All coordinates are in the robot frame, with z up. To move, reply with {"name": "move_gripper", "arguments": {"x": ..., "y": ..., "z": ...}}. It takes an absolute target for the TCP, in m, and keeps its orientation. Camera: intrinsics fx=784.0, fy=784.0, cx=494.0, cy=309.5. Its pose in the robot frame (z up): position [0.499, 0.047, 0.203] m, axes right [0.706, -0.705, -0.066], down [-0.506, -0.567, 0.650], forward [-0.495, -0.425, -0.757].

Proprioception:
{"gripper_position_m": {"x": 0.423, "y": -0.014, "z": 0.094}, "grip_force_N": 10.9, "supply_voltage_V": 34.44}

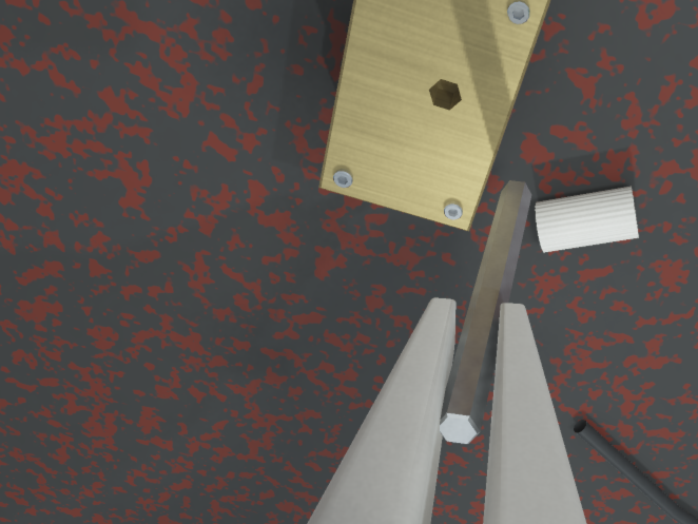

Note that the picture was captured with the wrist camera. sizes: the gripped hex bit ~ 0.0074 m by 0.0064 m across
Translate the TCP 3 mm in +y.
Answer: {"name": "move_gripper", "arguments": {"x": 0.423, "y": -0.011, "z": 0.094}}

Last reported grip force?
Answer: 10.9 N

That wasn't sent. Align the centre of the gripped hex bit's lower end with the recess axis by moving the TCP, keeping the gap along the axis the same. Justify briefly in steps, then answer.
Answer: Now at {"x": 0.423, "y": -0.014, "z": 0.094}
Move by {"x": 0.005, "y": 0.028, "z": 0.000}
x: 0.423 + 0.005 = 0.428
y: -0.014 + 0.028 = 0.014
z: 0.094 + 0.000 = 0.094
Answer: {"name": "move_gripper", "arguments": {"x": 0.428, "y": 0.014, "z": 0.094}}
